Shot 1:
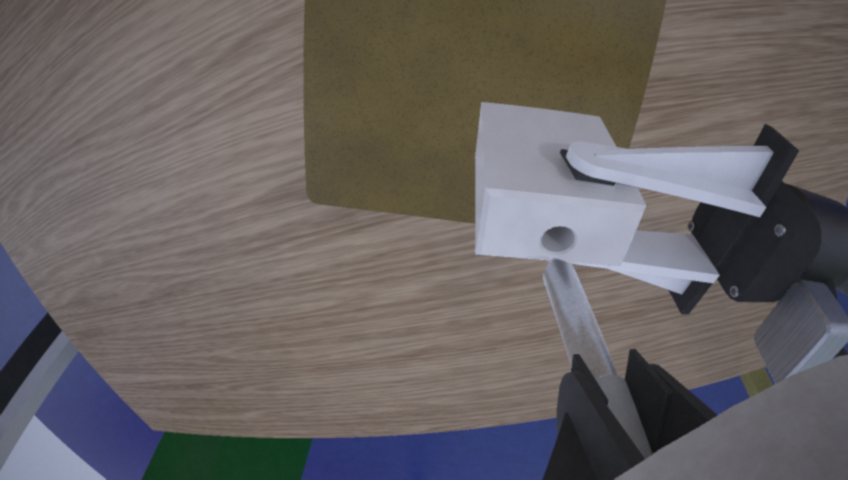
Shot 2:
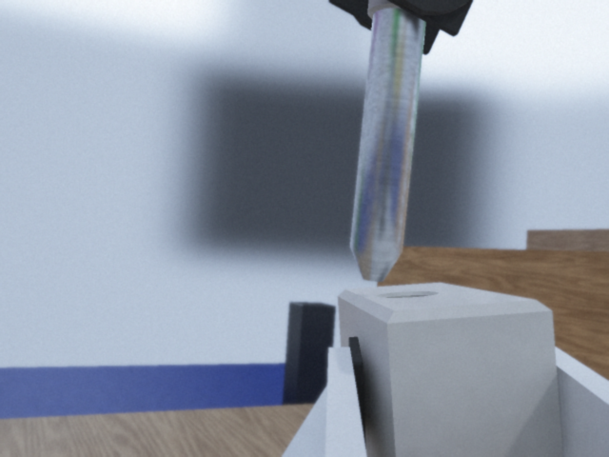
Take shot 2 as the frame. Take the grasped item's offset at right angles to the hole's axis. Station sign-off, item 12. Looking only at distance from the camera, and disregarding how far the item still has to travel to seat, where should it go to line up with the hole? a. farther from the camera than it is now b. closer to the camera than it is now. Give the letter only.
a
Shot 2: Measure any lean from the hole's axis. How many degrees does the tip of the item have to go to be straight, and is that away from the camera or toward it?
2°, toward the camera
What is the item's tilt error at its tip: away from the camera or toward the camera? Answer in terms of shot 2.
The tip is off by 2° away from the camera.
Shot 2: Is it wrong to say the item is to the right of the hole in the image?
Yes
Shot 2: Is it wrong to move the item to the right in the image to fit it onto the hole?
No
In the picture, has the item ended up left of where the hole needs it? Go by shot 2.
Yes
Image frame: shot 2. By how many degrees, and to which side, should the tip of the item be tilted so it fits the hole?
10° to the right
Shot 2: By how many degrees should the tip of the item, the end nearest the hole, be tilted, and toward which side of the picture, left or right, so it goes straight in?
10° to the right
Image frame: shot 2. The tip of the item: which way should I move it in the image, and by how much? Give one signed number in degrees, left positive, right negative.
-10°
